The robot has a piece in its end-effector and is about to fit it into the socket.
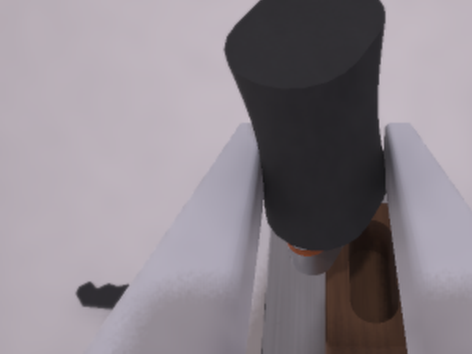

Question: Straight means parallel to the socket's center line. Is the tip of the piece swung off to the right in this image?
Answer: Yes.

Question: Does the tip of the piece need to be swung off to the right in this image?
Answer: No.

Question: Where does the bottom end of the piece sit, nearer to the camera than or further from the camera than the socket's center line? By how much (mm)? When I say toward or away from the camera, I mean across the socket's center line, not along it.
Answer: Further, 1.7 mm

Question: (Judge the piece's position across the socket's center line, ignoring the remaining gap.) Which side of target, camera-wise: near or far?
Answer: Far.

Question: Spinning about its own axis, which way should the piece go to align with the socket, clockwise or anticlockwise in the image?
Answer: It should go anticlockwise.

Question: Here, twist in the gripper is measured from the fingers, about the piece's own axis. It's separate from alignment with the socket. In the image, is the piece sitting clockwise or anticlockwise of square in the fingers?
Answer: clockwise

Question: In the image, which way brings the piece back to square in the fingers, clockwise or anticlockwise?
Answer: anticlockwise

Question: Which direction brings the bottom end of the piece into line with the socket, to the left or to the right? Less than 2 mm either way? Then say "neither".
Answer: Right

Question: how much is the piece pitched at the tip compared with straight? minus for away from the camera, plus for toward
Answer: -2°

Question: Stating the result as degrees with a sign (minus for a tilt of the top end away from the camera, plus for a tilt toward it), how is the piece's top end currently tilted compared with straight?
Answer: +2°

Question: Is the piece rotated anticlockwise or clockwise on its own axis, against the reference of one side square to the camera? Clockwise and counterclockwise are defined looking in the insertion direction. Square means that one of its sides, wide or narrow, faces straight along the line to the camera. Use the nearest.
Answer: Clockwise

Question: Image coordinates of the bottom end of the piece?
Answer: [331, 229]

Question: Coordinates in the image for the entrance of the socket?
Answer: [372, 268]

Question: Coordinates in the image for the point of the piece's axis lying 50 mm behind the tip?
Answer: [311, 72]

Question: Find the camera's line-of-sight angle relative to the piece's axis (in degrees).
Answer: 35°

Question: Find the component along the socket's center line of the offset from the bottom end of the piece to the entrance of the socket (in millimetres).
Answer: 12.7 mm

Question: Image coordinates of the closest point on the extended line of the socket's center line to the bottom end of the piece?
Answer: [375, 238]

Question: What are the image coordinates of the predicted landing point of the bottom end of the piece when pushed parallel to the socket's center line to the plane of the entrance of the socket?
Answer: [331, 259]
